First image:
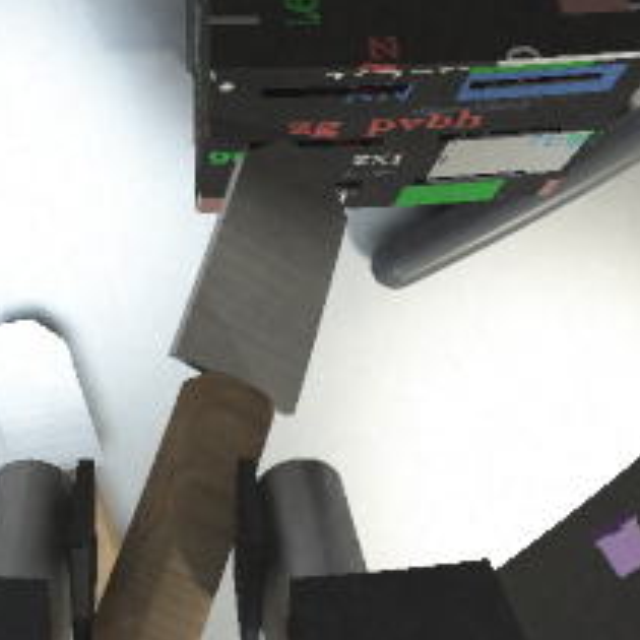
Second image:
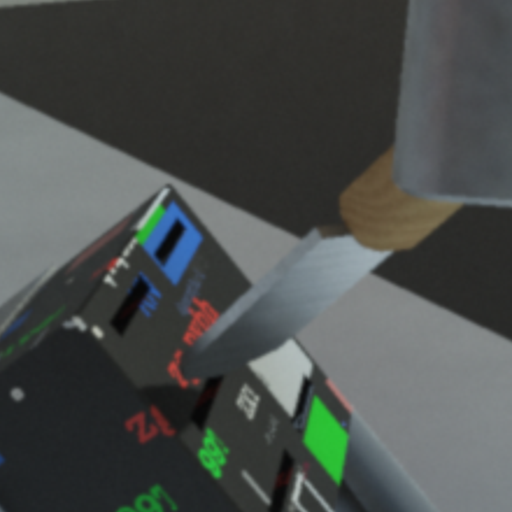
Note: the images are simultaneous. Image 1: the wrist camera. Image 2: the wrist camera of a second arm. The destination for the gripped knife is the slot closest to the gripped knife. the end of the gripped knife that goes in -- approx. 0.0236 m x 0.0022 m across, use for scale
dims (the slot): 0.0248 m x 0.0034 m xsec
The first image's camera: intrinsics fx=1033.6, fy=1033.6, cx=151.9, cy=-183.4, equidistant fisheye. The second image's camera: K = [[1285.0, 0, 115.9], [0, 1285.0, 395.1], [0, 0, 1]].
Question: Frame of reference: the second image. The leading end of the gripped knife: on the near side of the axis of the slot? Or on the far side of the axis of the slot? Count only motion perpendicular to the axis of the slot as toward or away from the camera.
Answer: near side

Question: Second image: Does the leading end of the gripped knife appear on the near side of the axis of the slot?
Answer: yes

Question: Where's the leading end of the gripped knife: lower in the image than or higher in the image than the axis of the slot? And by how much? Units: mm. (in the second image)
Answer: higher, 3 mm

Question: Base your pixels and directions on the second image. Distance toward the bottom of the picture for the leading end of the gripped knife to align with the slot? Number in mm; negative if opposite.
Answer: 3

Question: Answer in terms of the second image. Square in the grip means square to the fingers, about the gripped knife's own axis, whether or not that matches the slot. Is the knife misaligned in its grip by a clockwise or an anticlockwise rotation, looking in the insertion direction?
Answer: Clockwise

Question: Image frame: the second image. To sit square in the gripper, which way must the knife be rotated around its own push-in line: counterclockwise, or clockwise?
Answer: It must be rotated counterclockwise, by 33.2 degrees.

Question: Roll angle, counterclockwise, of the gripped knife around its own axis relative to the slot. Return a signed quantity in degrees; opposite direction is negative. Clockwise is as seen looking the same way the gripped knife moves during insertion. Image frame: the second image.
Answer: -31.4

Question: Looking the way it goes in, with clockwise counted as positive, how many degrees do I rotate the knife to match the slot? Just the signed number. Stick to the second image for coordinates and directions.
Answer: -31.4

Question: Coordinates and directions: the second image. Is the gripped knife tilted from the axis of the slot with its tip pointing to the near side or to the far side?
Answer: far side

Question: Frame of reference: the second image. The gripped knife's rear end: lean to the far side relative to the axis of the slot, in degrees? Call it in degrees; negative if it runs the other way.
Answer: -20.8
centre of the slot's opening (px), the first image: [316, 144]
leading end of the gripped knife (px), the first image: [304, 152]
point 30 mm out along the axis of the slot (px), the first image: [328, 299]
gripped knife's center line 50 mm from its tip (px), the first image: [226, 404]
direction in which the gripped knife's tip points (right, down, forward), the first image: [0.32, -0.58, 0.75]
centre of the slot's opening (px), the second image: [207, 396]
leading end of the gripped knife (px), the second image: [204, 375]
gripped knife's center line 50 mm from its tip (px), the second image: [384, 214]
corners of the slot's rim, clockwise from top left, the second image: [213, 361], [224, 375], [201, 433], [189, 418]
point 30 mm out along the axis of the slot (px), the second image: [340, 307]
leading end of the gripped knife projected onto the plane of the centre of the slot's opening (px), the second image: [190, 385]
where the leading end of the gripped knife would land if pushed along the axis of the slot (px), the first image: [303, 135]

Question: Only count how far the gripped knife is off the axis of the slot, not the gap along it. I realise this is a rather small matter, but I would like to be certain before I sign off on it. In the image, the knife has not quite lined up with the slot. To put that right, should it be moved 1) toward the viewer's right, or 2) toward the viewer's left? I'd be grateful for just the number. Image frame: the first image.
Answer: 1

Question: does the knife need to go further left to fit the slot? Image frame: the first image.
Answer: no

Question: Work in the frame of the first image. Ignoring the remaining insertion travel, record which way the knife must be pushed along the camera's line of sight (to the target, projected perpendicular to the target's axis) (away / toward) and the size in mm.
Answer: Away, 5 mm
